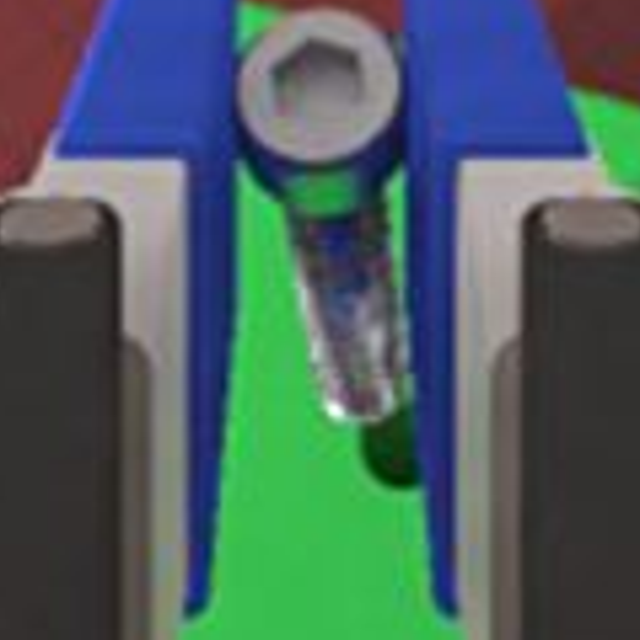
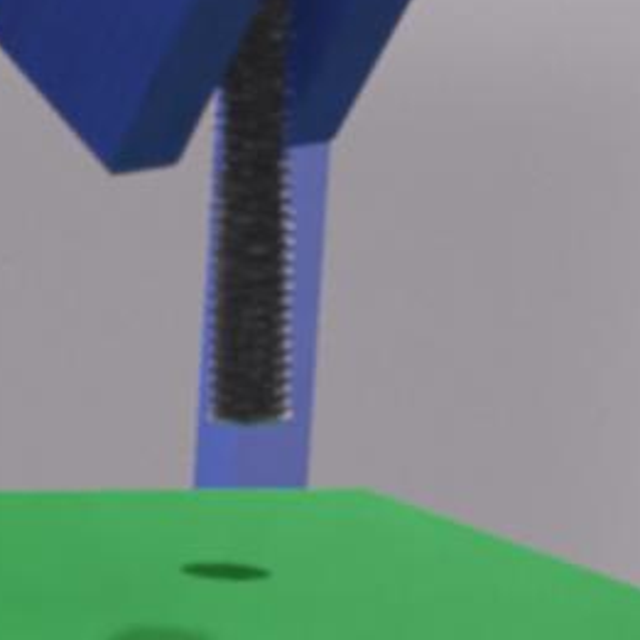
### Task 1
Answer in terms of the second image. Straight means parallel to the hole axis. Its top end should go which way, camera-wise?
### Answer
Away from the camera.
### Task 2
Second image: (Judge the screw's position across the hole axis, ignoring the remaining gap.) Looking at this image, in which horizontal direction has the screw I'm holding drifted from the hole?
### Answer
To the right.
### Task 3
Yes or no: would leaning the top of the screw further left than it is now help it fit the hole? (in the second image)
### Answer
no
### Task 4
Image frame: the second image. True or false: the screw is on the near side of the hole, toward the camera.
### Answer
False
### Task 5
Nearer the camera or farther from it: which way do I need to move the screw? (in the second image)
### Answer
Nearer the camera.
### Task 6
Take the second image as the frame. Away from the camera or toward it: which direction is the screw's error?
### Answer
Away from the camera.
